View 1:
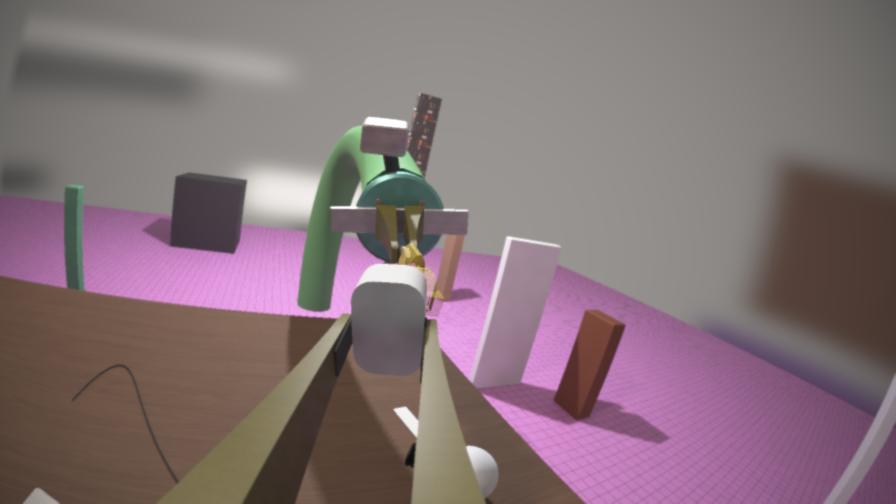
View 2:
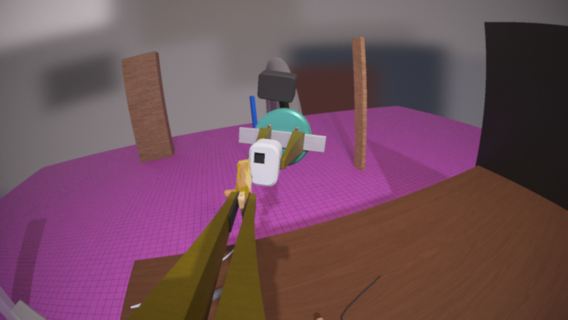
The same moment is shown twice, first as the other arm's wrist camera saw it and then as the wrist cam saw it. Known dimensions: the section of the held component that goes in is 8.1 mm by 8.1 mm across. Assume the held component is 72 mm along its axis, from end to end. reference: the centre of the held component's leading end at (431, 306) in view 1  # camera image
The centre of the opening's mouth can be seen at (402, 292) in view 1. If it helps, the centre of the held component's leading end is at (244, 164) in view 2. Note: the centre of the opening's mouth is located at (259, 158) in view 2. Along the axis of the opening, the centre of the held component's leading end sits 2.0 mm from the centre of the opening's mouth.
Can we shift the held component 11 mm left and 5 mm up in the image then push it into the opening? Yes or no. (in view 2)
No. That move goes the wrong way. Tilt the held component's back end 15° left and 2° up in the image, pivoting on its tip. Twist it 13° clockwise, as seen from its back end. Move the held component 11 mm right and 5 mm up in the image. Then slide it straight in.

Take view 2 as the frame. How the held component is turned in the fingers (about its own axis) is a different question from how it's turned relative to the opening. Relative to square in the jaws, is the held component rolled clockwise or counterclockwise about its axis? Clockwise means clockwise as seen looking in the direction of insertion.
counterclockwise

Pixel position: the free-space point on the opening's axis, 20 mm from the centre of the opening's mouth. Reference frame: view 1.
(407, 273)

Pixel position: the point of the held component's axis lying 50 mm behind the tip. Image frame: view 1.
(408, 265)

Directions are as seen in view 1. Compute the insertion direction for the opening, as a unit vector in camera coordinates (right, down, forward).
[0.00, 0.29, -0.96]

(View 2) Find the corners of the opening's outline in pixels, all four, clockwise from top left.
(254, 152), (265, 153), (264, 164), (253, 162)

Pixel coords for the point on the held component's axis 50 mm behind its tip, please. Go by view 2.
(243, 193)

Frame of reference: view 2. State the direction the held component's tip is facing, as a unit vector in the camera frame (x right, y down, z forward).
[-0.13, -0.32, 0.94]

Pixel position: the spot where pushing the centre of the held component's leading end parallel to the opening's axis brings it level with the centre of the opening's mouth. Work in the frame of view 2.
(245, 163)

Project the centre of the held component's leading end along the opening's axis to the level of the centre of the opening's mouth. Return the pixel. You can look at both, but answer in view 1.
(431, 309)
